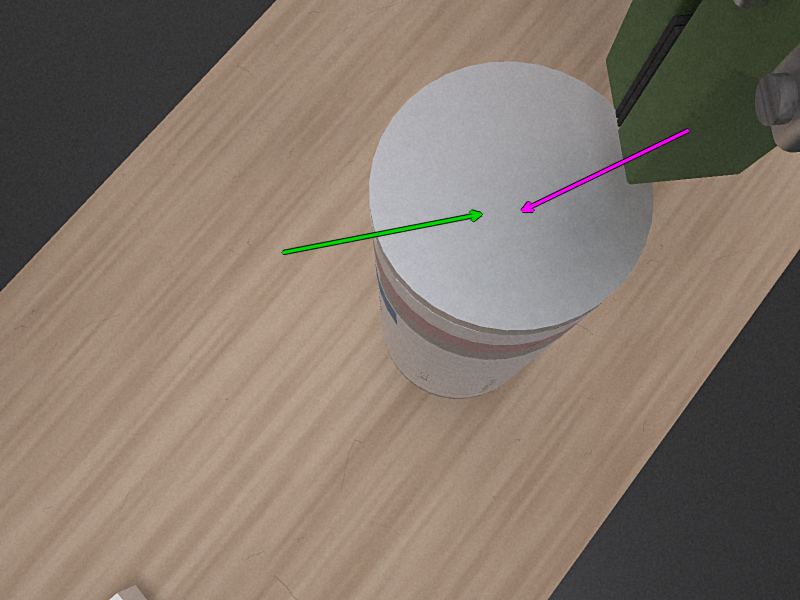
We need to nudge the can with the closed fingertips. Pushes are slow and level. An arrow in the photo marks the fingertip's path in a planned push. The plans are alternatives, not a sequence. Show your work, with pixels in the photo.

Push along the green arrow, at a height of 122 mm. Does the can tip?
Center of mass: [475, 278]
Path: [283, 252] to [480, 214]
The push is 122 mm up, and the edge of the base is 26 mm past the center of mass.
Tipping takes table friction over about 0.2, and most tables have more.
Answer: Yes

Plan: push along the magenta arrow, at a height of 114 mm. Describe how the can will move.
Center of mass: [475, 278]
Path: [687, 130] to [523, 210]
The push is 114 mm up, and the edge of the base is 26 mm past the center of mass.
Tipping takes table friction over about 0.2, and most tables have more.
Answer: It starts to tip over.
